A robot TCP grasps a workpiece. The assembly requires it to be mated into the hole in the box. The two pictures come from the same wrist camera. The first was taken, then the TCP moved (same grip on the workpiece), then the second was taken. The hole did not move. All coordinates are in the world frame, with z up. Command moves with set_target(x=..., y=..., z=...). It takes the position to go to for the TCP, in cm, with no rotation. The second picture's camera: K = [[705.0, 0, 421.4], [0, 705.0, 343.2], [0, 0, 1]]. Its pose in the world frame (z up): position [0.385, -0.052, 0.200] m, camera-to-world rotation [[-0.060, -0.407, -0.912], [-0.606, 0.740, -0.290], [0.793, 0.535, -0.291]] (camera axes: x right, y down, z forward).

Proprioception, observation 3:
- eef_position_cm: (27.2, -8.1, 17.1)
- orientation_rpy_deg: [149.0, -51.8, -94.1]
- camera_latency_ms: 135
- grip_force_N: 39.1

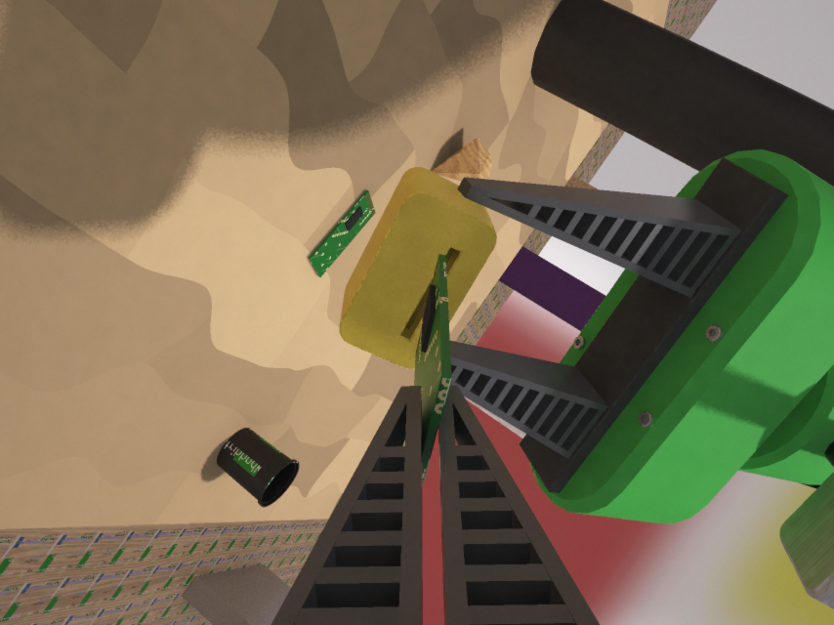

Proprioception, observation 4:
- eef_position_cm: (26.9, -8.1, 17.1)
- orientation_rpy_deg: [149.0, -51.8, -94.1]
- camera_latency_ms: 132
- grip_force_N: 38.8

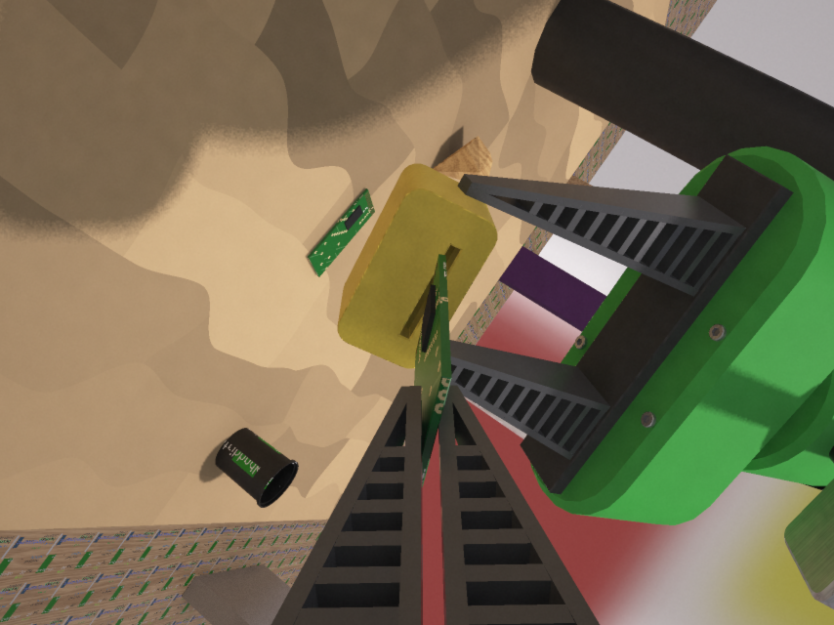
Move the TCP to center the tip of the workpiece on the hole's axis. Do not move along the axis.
set_target(x=26.9, y=-8.1, z=17.1)

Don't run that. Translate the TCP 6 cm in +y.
set_target(x=26.9, y=-2.1, z=17.1)

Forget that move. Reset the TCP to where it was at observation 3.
set_target(x=27.2, y=-8.1, z=17.1)
